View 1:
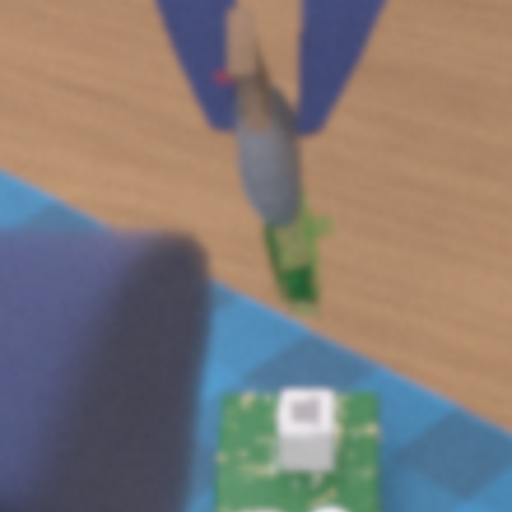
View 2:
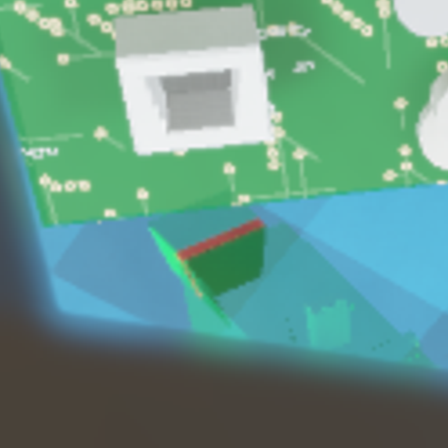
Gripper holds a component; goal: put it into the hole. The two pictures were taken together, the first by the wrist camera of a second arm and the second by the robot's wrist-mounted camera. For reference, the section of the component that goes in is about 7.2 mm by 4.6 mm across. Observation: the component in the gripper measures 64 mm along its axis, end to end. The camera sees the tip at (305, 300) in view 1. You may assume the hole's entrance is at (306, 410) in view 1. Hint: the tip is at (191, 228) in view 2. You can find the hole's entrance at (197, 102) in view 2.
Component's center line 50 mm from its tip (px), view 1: (258, 108)
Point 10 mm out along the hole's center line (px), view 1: (304, 362)
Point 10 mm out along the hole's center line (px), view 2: (204, 160)
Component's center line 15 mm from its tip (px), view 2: (293, 331)
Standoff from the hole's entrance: 21.1 mm
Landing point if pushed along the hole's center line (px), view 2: (178, 98)
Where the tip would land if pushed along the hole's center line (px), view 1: (309, 404)
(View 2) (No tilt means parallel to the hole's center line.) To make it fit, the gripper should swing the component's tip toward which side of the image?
Right
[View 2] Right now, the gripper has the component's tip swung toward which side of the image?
Left
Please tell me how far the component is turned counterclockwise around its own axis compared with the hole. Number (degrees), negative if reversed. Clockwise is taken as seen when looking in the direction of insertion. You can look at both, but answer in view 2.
1.2
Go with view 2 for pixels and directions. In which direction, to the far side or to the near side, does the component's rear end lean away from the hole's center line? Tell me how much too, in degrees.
Far side, 4.3°
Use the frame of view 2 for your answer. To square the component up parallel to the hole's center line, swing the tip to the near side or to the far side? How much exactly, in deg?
Far side, 4.3°
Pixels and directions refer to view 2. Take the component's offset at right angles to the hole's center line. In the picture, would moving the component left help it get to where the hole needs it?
No
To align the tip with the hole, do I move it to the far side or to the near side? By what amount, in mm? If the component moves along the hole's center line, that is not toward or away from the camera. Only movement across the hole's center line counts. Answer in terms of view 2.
Far side, 0.4 mm
